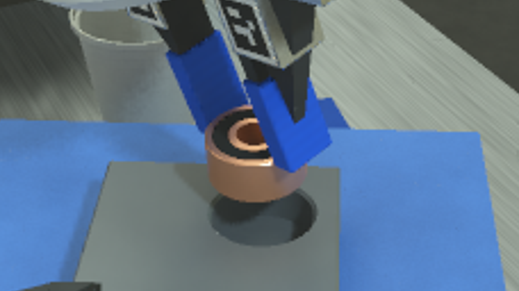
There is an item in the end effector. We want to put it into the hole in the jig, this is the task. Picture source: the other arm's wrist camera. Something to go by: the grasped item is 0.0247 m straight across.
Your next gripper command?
Swing the item's top 3 degrees to the far side, pivoting on its lower end. Shift the item 0.10 cm right and 0.62 cm to the near side. Then guide it straight in.
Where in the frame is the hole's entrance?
(262, 211)
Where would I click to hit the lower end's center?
(257, 170)
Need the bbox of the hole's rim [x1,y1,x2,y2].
[211, 181, 313, 244]
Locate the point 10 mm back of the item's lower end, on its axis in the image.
(255, 137)
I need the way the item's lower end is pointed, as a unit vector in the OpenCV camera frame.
[0.00, 0.71, 0.70]
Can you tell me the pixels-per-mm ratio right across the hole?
4.0
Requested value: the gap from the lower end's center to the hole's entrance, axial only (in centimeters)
0.83 cm
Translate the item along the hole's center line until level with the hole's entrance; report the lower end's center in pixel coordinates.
(258, 197)
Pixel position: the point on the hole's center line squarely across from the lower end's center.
(262, 184)
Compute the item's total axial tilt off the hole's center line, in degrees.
3 degrees
